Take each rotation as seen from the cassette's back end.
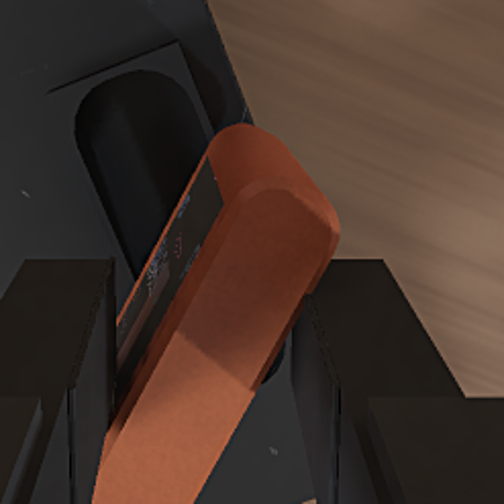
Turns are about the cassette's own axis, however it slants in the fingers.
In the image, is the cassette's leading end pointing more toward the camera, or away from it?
away

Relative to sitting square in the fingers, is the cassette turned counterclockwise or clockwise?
clockwise

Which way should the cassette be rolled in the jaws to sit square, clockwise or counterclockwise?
counterclockwise
